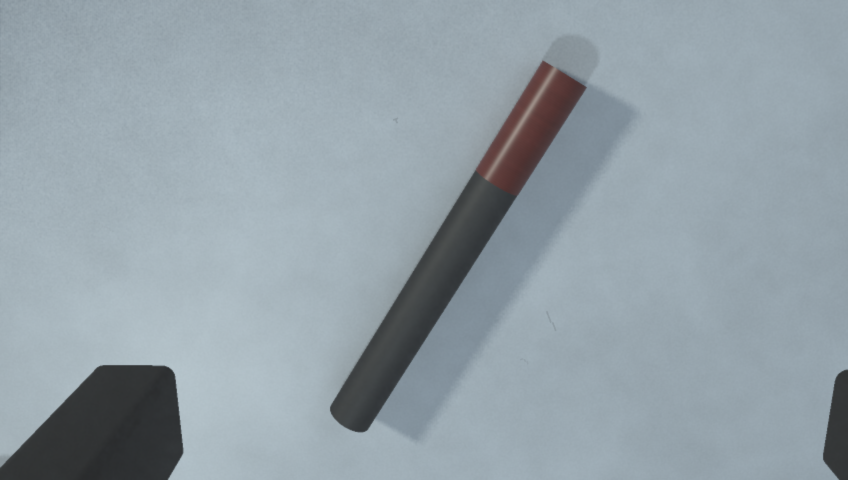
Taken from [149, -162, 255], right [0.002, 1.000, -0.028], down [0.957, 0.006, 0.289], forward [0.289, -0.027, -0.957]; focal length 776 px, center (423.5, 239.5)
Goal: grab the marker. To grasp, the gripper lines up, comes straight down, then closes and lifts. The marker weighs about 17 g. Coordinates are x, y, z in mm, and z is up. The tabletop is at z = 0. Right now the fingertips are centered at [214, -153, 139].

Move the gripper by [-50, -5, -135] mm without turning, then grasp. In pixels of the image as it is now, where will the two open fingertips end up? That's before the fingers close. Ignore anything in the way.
[292, 56] and [631, 54]

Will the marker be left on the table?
Yes
